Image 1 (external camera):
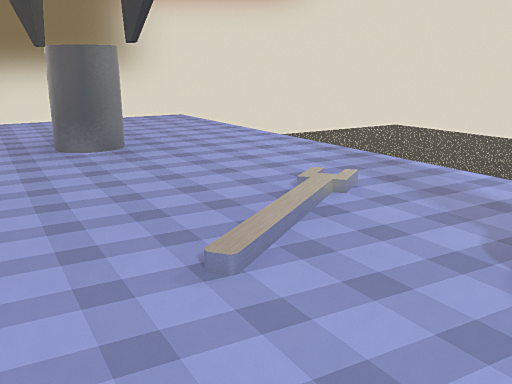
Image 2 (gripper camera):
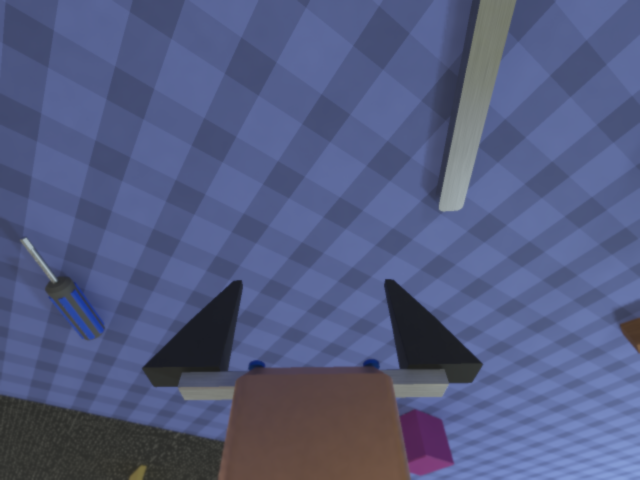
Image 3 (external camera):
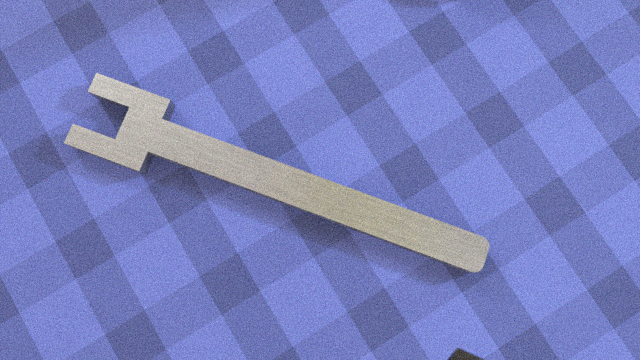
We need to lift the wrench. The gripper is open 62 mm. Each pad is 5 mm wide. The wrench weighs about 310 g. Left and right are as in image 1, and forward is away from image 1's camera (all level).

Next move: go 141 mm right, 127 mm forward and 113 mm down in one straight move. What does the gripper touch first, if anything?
The wrench
